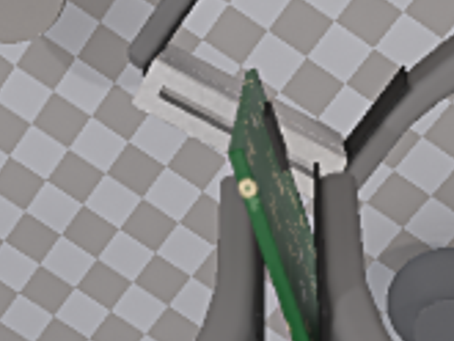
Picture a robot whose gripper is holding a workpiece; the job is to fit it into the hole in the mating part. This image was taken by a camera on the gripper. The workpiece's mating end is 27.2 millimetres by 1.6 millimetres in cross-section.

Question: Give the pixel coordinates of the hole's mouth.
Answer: [239, 132]
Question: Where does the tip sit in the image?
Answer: [279, 152]
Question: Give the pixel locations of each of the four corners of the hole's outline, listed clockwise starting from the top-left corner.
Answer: [163, 85], [321, 168], [315, 180], [157, 96]
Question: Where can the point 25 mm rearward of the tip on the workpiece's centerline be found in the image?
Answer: [279, 187]
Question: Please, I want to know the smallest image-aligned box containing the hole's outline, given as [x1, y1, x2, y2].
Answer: [157, 85, 321, 180]
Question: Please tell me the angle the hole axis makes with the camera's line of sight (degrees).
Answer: 11
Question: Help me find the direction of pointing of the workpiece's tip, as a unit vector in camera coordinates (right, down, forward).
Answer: [0.06, -0.13, 0.99]
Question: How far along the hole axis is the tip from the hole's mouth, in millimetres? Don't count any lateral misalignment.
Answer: Unclear when looking along the axis: roughly 0 to 14 mm. A look from the side would help.
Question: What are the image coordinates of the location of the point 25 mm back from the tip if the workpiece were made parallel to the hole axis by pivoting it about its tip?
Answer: [278, 189]
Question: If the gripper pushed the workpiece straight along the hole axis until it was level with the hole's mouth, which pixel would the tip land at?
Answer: [279, 150]
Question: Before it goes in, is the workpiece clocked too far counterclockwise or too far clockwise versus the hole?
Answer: clockwise
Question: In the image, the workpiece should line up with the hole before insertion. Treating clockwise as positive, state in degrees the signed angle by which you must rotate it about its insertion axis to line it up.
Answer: -43°
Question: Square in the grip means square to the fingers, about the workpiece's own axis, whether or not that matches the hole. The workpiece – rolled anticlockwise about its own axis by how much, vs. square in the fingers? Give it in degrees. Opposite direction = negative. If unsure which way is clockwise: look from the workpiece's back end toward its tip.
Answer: 17
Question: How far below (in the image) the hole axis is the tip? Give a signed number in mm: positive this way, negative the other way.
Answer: 2.7
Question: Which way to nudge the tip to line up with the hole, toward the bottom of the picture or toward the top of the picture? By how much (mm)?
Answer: 2.7 mm up
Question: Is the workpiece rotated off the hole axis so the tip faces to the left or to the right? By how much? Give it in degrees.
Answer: 0°
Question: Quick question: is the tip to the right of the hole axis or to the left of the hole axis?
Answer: Right
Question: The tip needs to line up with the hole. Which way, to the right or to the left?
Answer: Left
